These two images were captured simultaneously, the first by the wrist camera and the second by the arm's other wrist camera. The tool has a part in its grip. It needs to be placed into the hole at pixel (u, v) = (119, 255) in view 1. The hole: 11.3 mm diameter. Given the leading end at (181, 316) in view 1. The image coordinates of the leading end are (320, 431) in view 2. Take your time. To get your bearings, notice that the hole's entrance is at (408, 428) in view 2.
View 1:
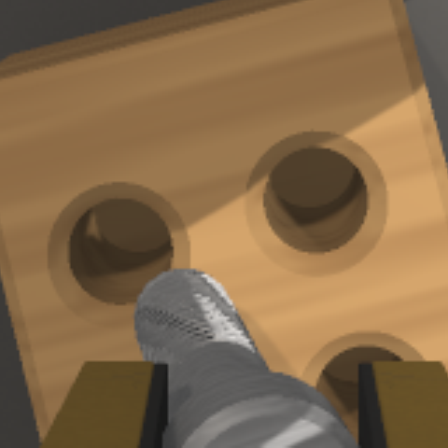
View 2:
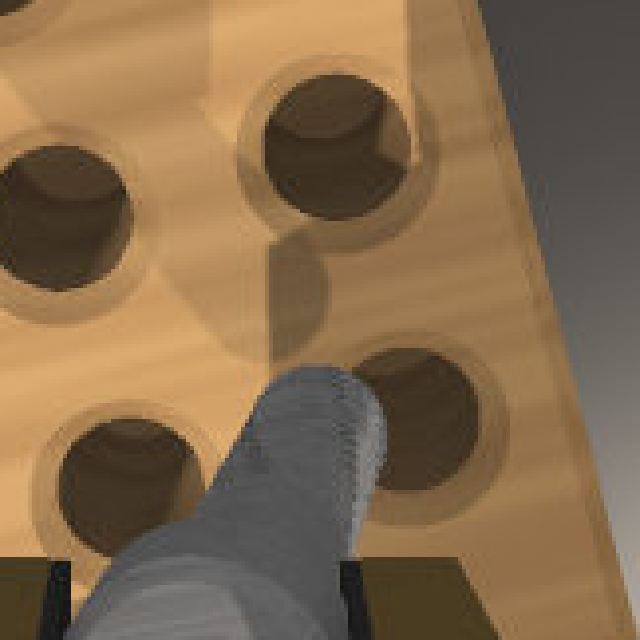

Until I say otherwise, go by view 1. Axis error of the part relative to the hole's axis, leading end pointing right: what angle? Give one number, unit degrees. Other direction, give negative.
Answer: -10
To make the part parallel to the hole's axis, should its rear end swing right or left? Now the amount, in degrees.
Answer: 10° left
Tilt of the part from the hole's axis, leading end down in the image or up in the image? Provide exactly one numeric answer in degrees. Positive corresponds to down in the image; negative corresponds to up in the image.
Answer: -3
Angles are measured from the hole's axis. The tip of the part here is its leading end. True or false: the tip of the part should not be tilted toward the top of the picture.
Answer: True
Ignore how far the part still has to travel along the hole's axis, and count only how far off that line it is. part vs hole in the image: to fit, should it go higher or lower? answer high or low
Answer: high
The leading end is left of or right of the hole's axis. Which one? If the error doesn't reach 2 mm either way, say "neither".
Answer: Right
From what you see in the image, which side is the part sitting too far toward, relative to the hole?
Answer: The right
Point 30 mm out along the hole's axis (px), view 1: (90, 326)
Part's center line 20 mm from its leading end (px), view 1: (212, 381)
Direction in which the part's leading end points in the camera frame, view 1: [-0.18, 0.02, 0.98]
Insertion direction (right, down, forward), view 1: [0.00, 0.07, 1.00]
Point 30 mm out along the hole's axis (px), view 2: (448, 596)
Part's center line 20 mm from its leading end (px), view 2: (277, 527)
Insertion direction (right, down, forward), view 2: [0.00, -0.07, 1.00]
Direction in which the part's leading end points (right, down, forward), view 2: [0.18, -0.02, 0.98]
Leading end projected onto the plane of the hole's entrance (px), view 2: (313, 380)
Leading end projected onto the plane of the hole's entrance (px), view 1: (186, 290)
